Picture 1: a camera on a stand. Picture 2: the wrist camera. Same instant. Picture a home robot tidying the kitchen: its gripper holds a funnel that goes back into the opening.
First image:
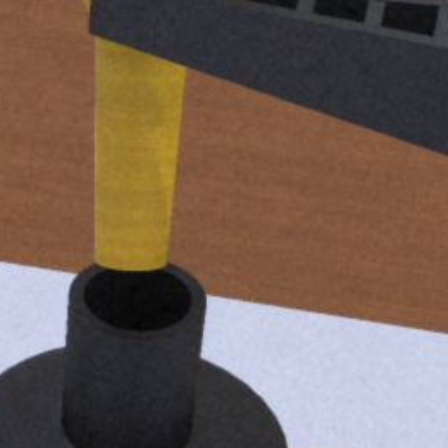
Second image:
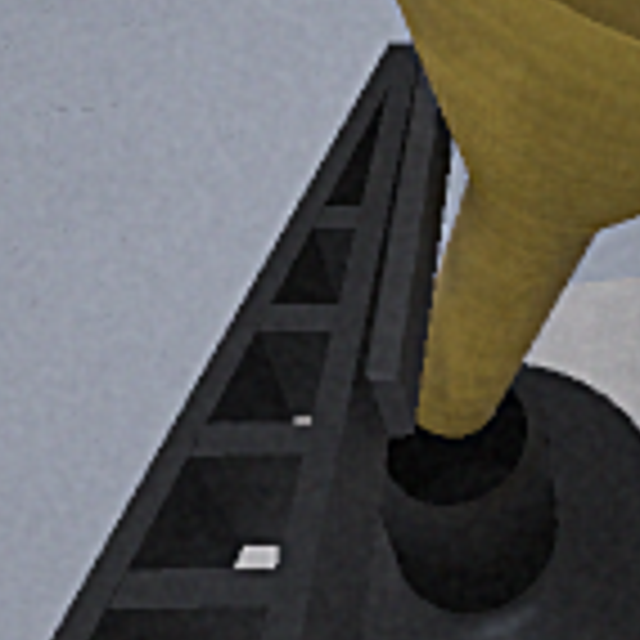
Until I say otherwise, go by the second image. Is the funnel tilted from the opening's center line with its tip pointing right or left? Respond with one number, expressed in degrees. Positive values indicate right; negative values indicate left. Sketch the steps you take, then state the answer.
Tip at (450, 391)
50 mm back along its center line: (584, 88)
If it were straight, that would be at (383, 100)
The difference has a component of 200.2 px right
At about 11.31 px/mm, that's 200.2 / 11.31 = 17.7 mm
Its tail end leans asin(17.7 / 50) = 21° that way, so its tip points left
Answer: -21
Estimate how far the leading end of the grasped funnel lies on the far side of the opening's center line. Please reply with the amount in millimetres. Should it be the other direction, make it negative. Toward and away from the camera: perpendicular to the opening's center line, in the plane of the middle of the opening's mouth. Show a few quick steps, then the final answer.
The second image: tip at (450, 391), opening at (454, 433)
The first image: tip at (130, 260), opening at (137, 297)
Let g be the gap along the axis, d the offset away from the second image's camera, and s the offset to the right in the second image
s ≈ 0.6 mm
In the second image it looks 4.6 mm out along the axis: 0.47 g + 0.88 d = 4.6
In the first image it looks 5.6 mm out along the axis: 0.8 g - 0.09 d + 0.6 s = 5.6
Solving: g = 6.7 mm, d = 1.6 mm
Answer: 1.6
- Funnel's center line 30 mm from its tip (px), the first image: (140, 70)
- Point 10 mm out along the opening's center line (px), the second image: (444, 391)
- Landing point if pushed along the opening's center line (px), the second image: (456, 420)
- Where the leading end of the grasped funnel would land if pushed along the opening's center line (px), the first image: (127, 295)
